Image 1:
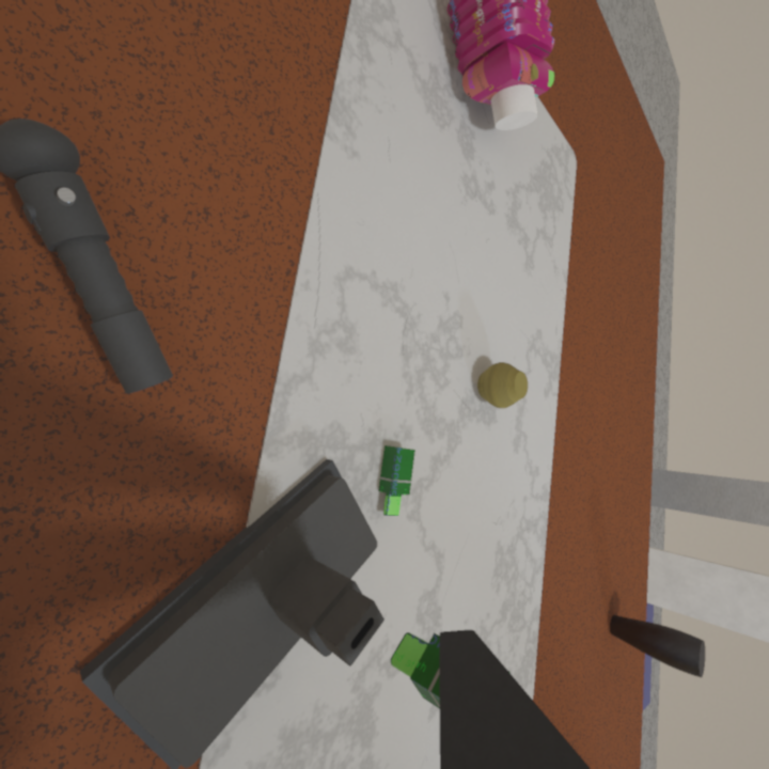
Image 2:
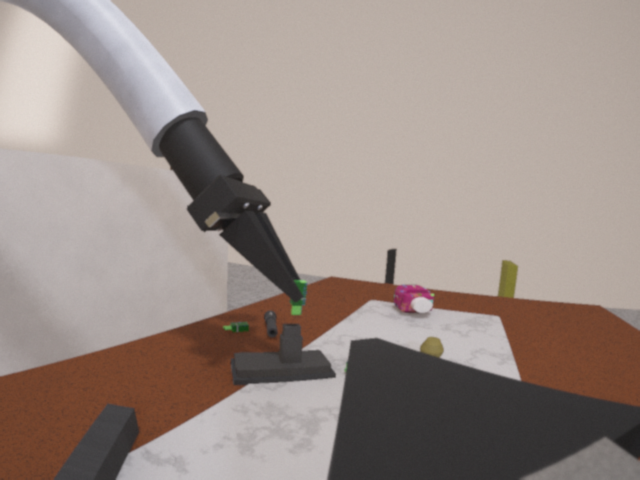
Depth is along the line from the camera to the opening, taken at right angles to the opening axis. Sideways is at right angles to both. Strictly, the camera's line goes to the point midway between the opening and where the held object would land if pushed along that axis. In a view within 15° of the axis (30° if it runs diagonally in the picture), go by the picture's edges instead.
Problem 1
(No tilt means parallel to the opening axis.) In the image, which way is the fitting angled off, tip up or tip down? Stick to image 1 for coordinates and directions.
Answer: Tip down
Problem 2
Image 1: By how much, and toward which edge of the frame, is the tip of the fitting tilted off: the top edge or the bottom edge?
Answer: 2.1° toward the bottom edge
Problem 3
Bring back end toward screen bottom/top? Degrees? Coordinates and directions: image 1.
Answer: Toward screen bottom, 2.1°
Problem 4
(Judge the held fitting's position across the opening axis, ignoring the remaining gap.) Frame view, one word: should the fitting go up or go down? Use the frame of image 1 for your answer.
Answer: down
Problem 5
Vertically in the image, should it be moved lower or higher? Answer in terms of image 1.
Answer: Lower
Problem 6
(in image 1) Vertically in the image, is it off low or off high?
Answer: High
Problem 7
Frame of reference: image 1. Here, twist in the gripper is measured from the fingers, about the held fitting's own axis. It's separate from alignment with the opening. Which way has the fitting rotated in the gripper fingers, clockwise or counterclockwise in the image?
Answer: Counterclockwise
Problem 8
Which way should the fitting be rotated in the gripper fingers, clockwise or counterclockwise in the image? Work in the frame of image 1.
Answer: Clockwise
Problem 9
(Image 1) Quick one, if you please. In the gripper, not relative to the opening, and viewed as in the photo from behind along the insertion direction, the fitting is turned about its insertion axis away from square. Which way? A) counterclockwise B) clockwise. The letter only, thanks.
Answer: A
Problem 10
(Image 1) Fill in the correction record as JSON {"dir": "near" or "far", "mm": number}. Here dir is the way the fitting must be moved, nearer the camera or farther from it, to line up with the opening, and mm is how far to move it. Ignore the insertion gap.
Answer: {"dir": "near", "mm": 3.5}
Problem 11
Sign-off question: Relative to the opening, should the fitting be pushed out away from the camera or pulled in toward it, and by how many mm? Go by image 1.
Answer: In toward the camera, 3.5 mm
